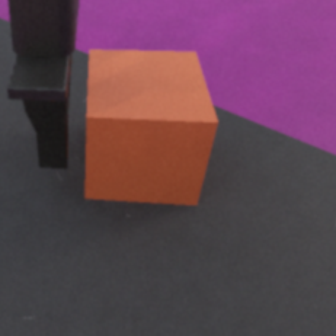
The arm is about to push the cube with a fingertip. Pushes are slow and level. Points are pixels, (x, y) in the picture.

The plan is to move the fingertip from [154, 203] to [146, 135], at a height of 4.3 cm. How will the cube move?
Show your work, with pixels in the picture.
In the picture, it goes mostly up.
The center of mass is at [140, 124]. Projected to the push's height, it's at [142, 108].
The push's line passes through the center of mass.
Pushing up, through the center of mass, slides it with almost no turn.
Answer: It slides along with almost no turn.
